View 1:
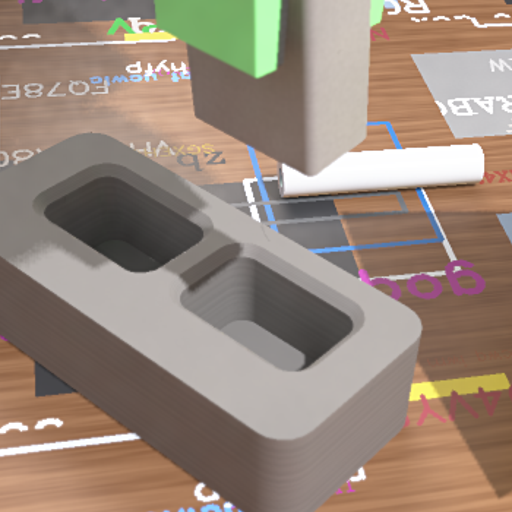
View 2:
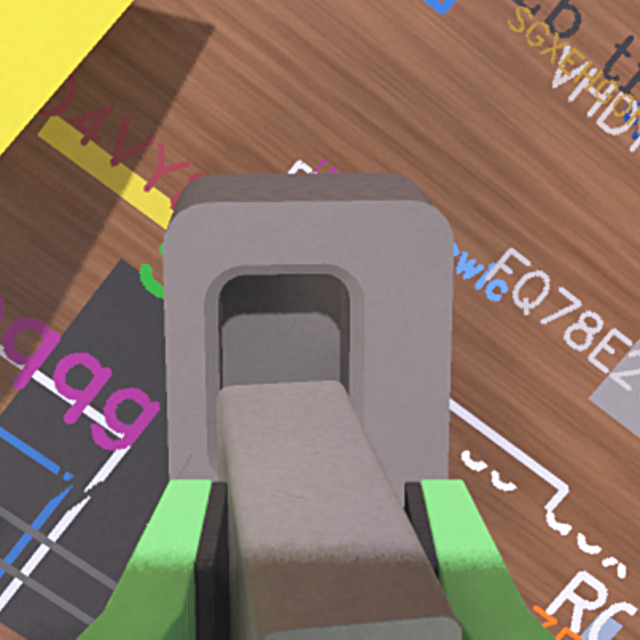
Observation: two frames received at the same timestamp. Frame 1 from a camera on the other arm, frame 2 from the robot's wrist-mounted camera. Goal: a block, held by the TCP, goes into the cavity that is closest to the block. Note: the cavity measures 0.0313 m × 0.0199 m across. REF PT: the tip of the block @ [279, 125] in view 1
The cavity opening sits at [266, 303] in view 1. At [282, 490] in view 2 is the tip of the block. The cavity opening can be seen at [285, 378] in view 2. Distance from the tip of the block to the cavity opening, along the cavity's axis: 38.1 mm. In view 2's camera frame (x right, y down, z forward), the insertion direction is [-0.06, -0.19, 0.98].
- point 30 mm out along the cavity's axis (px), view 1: [269, 169]
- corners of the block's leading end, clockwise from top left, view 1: [190, 115], [250, 75], [370, 135], [311, 180]
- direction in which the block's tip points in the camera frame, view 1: [-0.01, 0.63, 0.77]
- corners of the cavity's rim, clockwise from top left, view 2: [217, 278], [351, 276], [350, 473], [220, 476]
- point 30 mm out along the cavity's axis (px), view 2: [293, 464]
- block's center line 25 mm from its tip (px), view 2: [314, 614]
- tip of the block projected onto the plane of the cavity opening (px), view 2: [274, 374]
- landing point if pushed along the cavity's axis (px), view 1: [274, 300]

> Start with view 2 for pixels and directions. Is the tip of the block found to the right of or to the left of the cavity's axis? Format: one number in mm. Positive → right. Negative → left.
-1.5

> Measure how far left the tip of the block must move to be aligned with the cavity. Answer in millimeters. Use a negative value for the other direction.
-1.5

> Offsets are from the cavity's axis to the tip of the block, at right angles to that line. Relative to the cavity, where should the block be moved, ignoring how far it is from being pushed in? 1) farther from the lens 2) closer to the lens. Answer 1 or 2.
1

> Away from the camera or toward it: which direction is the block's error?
Toward the camera.

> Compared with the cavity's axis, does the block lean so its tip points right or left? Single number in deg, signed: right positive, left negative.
-5

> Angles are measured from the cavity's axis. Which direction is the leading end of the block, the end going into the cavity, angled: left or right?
left

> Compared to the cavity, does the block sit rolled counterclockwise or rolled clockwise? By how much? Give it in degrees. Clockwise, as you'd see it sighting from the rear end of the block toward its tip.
0°
